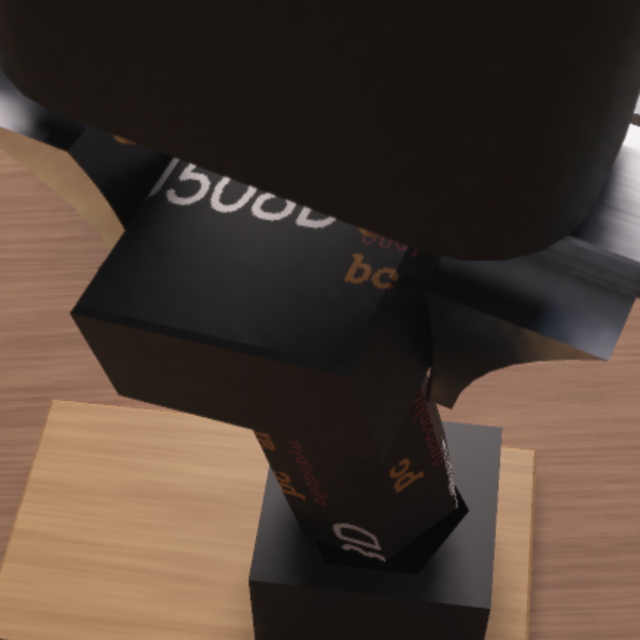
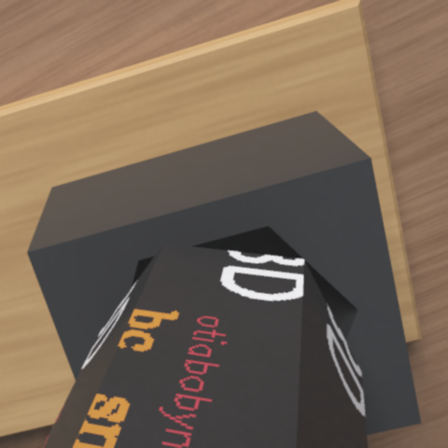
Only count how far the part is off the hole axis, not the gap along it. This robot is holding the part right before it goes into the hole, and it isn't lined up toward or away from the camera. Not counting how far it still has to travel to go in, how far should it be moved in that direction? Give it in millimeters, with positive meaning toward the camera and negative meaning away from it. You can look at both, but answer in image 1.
+1.1 mm
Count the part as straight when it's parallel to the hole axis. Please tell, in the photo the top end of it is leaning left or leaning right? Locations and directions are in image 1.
left
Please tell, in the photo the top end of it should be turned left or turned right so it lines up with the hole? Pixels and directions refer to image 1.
right
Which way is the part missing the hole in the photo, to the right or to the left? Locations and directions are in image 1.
It's missing it to the left.
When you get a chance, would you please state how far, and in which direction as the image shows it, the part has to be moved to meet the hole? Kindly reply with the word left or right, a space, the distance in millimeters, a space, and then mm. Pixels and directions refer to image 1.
right 0.9 mm
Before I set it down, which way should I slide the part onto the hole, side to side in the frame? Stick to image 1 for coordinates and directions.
Right
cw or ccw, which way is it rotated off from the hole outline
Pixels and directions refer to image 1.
cw
